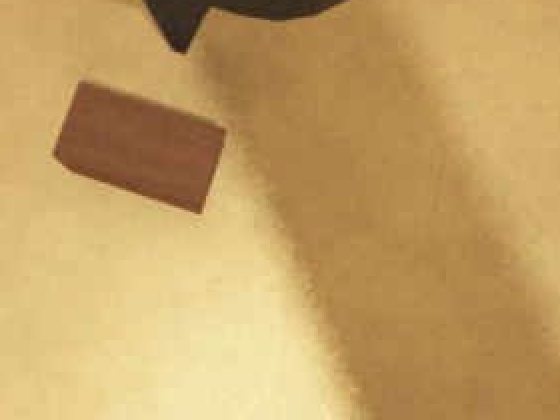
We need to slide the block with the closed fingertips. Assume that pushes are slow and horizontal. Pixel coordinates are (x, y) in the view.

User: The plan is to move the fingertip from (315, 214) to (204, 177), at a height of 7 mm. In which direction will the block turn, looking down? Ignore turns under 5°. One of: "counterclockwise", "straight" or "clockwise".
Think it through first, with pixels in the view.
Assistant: In the view, it goes mostly left.
The center of mass is at (143, 151). Projected to the push's height, it's at (145, 157).
The push's line passes through the center of mass.
Pushing left, through the center of mass, slides it with almost no turn.
Answer: straight
